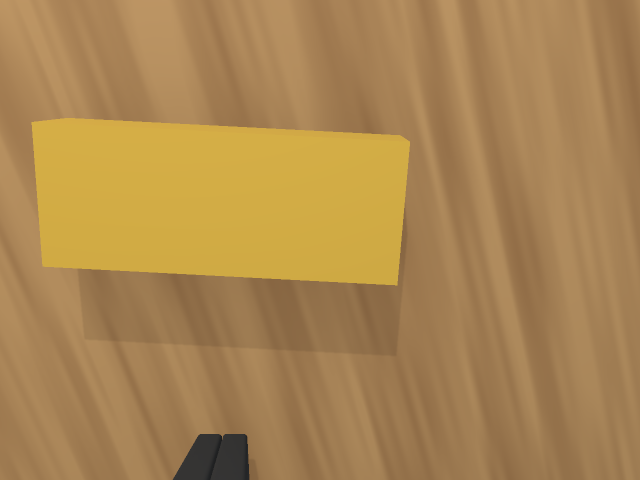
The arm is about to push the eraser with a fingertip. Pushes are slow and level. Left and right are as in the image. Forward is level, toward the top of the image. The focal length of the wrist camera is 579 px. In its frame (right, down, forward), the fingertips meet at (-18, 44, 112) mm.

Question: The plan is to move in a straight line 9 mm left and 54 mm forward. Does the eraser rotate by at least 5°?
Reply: Yes.

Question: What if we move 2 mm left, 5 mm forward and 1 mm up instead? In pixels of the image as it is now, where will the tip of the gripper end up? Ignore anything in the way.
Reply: (214, 449)
